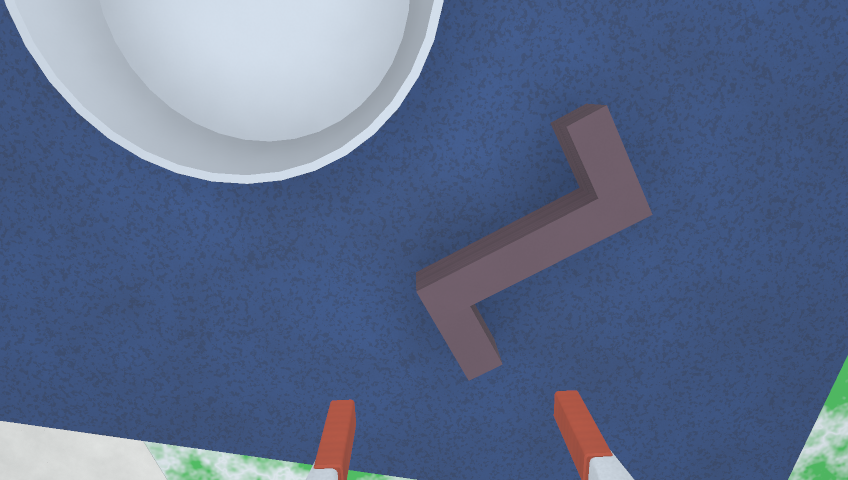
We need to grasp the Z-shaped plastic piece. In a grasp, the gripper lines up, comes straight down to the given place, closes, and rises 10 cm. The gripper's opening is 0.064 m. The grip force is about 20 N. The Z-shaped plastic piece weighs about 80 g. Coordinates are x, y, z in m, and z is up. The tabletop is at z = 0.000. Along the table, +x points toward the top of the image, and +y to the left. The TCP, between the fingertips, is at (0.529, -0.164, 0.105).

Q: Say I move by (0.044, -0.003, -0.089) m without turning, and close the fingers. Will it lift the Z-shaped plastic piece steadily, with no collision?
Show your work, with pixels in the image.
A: Open fingertips: (378, 213) and (515, 208)
Their height above the table: 0.016 m
Way in: clear.
Between the pads: nothing. They close 0.008 m to the side of it.
Answer: No.

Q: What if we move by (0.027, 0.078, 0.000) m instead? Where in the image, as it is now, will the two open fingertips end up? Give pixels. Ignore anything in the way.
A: (95, 340) and (306, 331)

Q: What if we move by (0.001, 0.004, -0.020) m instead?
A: (349, 374) and (526, 367)
